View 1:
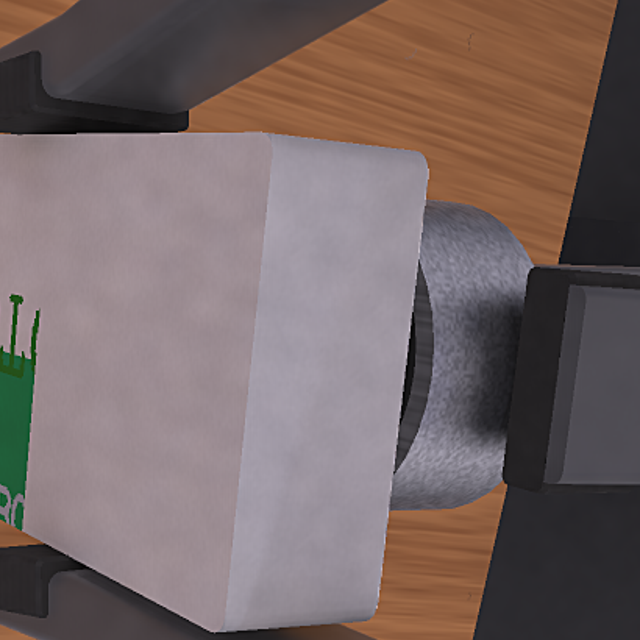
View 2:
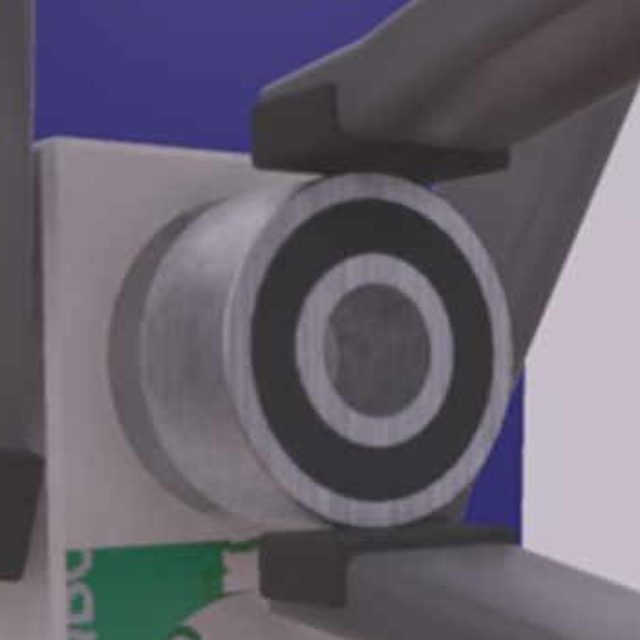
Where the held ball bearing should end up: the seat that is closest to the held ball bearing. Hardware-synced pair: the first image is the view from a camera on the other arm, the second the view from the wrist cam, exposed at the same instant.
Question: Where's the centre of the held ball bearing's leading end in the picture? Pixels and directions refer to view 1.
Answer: (323, 352)
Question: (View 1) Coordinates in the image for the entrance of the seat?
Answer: (273, 350)
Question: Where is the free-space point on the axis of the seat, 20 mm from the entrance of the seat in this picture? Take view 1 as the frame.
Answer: (403, 354)
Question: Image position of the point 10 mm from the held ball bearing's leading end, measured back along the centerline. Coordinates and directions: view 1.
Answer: (387, 354)
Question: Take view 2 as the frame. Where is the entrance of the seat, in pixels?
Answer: (252, 360)
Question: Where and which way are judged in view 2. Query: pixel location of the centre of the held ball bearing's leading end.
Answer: (286, 357)
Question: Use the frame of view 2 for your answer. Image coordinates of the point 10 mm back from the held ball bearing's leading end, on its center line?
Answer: (336, 353)
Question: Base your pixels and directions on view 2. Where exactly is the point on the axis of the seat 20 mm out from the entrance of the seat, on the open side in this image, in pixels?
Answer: (350, 353)
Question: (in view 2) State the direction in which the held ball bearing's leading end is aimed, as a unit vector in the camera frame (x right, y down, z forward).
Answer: [-0.60, -0.01, 0.80]
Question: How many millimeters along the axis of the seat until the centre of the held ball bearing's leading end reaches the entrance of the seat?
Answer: 7 mm
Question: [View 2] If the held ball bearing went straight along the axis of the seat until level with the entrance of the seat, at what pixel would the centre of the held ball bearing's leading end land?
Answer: (252, 359)
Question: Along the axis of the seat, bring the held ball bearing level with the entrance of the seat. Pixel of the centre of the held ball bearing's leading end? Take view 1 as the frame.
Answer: (273, 350)
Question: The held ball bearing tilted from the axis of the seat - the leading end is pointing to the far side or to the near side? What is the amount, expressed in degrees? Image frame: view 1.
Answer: 0°
